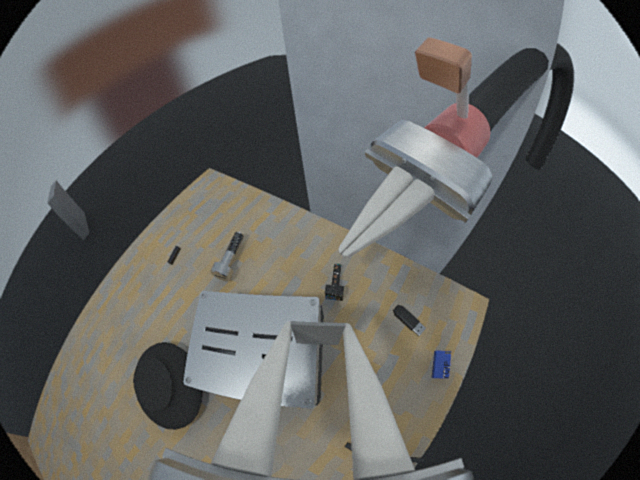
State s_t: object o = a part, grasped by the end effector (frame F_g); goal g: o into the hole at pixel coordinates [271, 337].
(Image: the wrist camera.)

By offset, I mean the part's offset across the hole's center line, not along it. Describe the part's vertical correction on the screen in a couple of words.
Move it up

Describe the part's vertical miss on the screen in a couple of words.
Too far down

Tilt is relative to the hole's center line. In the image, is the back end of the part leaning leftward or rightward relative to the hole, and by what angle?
Rightward, 5°

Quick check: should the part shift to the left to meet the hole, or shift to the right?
It should shift to the left.

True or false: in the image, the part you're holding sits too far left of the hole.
False

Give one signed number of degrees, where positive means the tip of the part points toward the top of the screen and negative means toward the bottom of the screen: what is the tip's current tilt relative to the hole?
-5
